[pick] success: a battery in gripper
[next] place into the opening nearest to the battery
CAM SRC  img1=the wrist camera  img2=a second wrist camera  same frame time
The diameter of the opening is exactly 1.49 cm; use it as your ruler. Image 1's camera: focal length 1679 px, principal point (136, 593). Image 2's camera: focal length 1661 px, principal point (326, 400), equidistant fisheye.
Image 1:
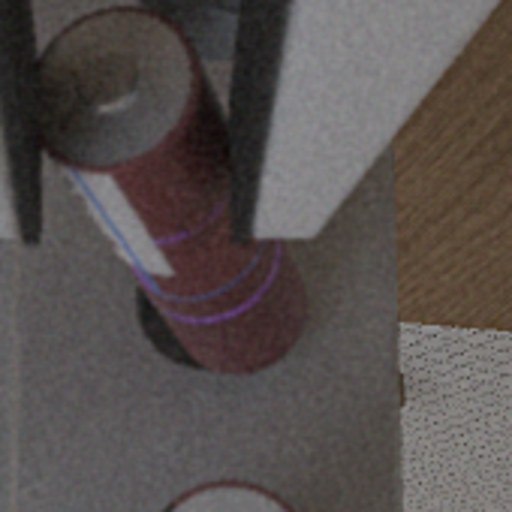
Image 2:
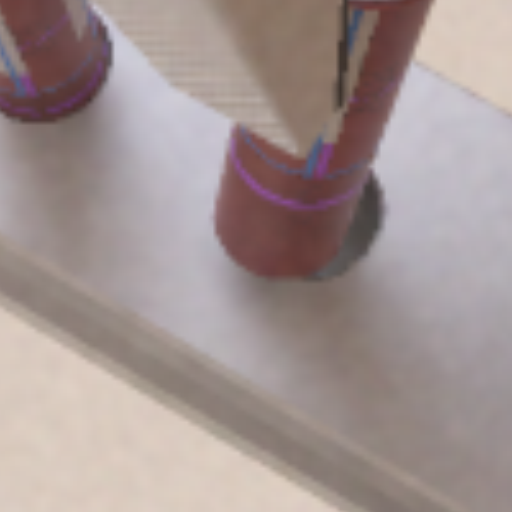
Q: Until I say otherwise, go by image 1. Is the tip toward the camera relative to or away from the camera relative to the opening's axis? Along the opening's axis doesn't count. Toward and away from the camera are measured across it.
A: toward

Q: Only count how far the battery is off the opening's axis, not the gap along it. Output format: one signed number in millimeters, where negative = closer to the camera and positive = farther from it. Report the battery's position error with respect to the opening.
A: -1.4
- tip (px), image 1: (242, 311)
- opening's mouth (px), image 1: (209, 299)
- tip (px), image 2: (279, 222)
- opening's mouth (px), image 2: (312, 209)
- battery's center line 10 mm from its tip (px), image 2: (292, 176)
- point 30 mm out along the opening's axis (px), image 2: (309, 117)
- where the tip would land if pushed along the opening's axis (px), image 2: (279, 226)
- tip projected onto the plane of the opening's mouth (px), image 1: (241, 317)

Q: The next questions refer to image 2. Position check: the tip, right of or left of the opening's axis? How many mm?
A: left, 3.6 mm

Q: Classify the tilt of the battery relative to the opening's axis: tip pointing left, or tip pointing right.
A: left

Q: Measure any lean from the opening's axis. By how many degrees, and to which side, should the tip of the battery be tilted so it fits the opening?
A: 10° to the right
